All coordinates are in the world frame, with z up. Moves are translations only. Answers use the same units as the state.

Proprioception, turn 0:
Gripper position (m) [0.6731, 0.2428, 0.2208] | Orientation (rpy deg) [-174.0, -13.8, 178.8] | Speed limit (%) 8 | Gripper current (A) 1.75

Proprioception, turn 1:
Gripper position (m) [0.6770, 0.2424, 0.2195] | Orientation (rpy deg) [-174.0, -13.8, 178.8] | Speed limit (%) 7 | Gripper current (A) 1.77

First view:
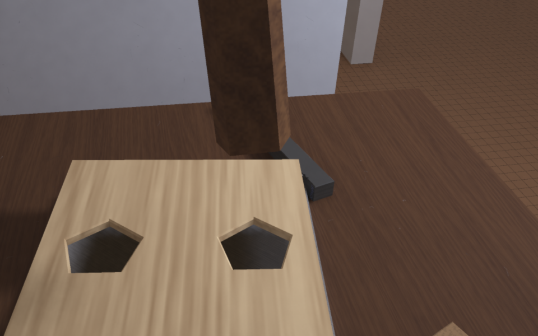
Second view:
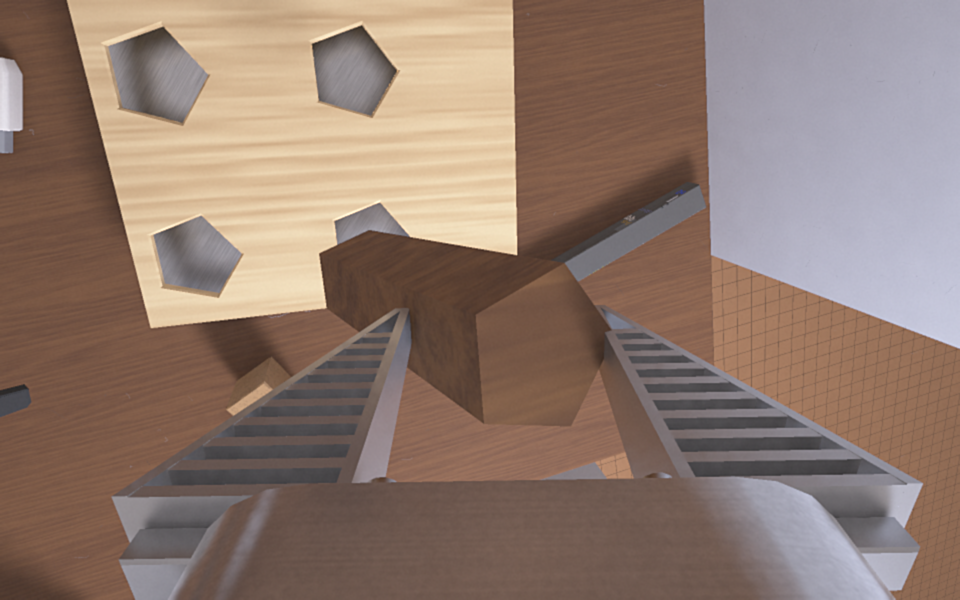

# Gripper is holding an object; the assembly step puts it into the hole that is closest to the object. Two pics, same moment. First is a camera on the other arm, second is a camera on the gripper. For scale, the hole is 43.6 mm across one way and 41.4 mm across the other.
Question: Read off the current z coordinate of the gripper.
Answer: 0.2195 m

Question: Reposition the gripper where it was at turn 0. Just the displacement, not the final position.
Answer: [-0.0039, 0.0004, 0.0013]

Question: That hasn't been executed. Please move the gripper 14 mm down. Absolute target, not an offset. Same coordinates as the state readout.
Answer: [0.6770, 0.2424, 0.2055]
